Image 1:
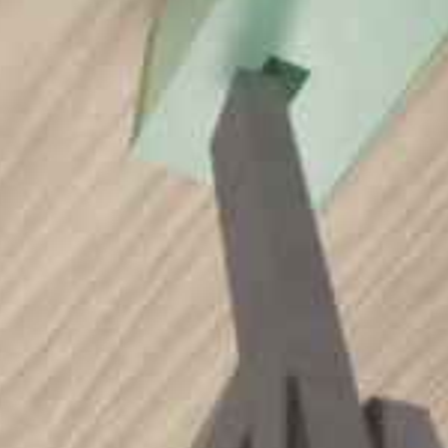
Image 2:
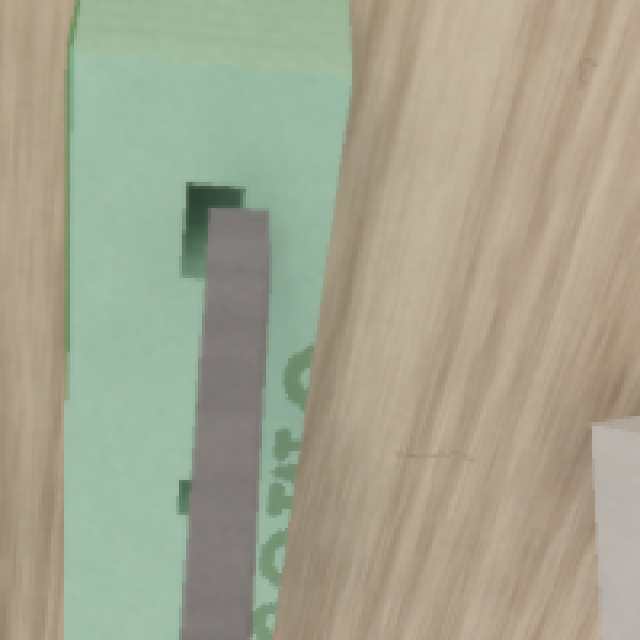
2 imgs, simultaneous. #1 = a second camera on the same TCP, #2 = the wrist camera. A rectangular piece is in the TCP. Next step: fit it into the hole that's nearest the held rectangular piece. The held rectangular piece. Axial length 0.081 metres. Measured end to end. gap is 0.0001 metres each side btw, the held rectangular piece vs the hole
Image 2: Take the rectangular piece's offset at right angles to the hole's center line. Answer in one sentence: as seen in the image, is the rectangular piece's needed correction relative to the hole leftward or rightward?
Its needed correction is leftward.
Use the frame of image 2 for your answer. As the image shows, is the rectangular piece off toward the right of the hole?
Yes
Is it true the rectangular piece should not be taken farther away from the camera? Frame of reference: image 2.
No
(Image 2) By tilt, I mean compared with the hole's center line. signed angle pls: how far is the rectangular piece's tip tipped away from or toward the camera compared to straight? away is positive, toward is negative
-19°
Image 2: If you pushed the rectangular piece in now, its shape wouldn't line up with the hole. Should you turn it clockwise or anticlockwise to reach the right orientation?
Turn it clockwise.
